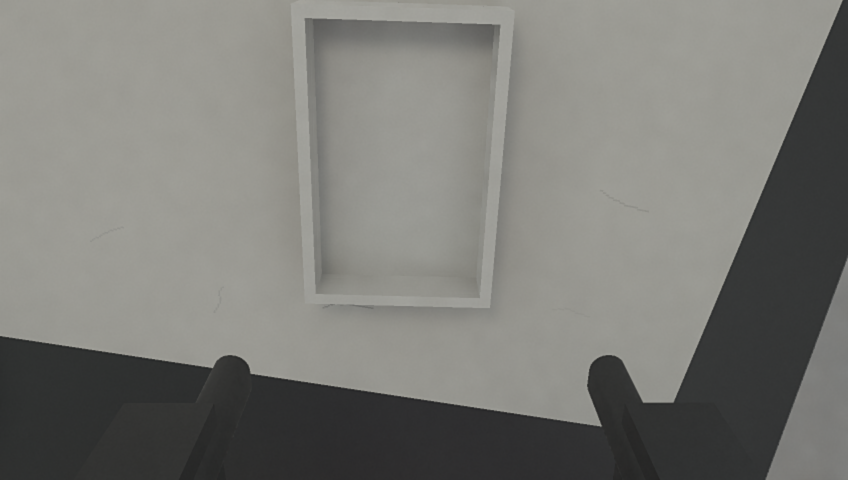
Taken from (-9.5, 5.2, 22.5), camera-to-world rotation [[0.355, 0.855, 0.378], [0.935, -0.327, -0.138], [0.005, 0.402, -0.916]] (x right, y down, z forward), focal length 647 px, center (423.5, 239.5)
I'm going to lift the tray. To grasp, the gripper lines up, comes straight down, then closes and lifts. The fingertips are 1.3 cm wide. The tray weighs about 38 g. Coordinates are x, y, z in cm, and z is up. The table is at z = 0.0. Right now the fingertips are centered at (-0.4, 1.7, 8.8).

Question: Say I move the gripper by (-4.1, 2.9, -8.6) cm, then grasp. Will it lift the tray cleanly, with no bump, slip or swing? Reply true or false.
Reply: false

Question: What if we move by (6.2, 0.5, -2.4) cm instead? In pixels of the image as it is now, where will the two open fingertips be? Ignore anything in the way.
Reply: (372, 472) and (634, 472)

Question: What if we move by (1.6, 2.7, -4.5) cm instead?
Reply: (383, 303) and (646, 303)
